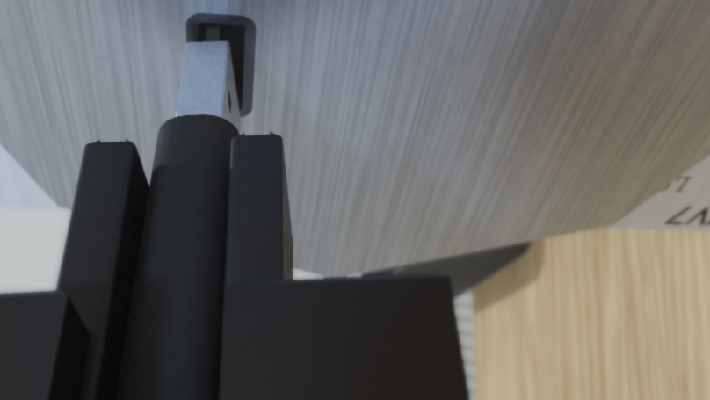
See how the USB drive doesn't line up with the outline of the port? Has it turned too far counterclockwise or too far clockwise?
counterclockwise

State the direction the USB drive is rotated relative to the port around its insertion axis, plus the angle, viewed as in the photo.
counterclockwise, 8°

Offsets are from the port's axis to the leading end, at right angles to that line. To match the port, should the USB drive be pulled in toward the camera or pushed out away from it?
Pulled in
